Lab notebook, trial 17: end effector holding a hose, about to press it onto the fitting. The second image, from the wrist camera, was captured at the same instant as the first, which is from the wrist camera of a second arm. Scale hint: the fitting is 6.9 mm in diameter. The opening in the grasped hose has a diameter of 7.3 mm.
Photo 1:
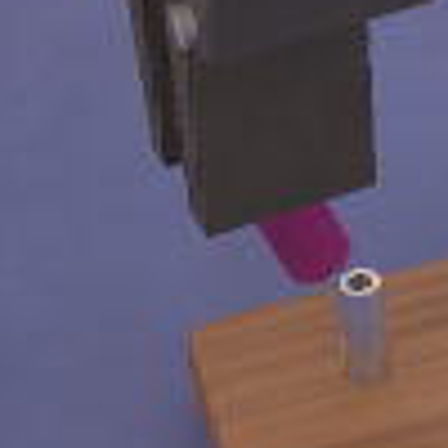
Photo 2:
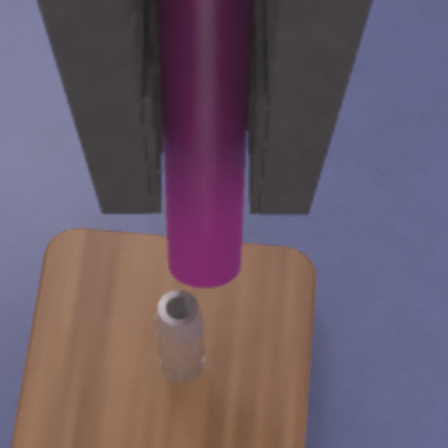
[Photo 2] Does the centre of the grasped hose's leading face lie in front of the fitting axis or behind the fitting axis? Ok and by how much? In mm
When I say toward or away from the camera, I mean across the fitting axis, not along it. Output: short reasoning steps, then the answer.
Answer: Photo 2: lower end at [204, 266], fitting at [178, 307]
Photo 1: lower end at [319, 257], fitting at [359, 282]
Let g be the gap along the axis, d the offset away from photo 2's camera, and s the offset to the right in photo 2
s ≈ 3.6 mm
In photo 2 it looks 4.9 mm out along the axis: 0.51 g + 0.86 d - 0.03 s = 4.9
In photo 1 it looks 3.6 mm out along the axis: 0.78 g - 0.23 d + 0.59 s = 3.6
Solving: g = 3.1 mm, d = 4.0 mm
Answer: Behind, 4.0 mm
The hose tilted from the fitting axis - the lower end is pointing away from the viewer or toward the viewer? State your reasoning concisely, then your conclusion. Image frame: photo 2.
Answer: Lower end at [204, 266]
30 mm back along its center line: [205, 9]
If it were straight, that would be at [203, 80]
The difference has a component of 86.9 px away from the viewer
At about 8.39 px/mm, that's 86.9 / 8.39 = 10.4 mm
Its upper end leans asin(10.4 / 30) = 20° that way, so its lower end points toward the viewer
Answer: Toward
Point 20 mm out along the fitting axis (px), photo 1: [348, 157]
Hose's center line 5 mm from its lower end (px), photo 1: [303, 232]
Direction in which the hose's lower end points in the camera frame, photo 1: [0.39, 0.74, 0.55]
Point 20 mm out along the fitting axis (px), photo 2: [172, 209]
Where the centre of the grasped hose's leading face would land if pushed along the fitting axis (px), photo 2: [204, 280]
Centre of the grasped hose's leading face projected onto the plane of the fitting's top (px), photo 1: [321, 276]
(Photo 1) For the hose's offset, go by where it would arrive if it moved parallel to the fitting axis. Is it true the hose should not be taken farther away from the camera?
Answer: Yes
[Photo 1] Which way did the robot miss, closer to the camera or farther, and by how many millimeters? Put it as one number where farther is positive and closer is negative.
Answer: +1.9 mm
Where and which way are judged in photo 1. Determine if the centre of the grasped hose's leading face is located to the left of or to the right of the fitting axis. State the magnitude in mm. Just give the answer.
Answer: Left, 5.0 mm
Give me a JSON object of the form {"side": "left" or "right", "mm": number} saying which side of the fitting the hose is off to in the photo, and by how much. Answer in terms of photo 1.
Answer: {"side": "left", "mm": 5.0}
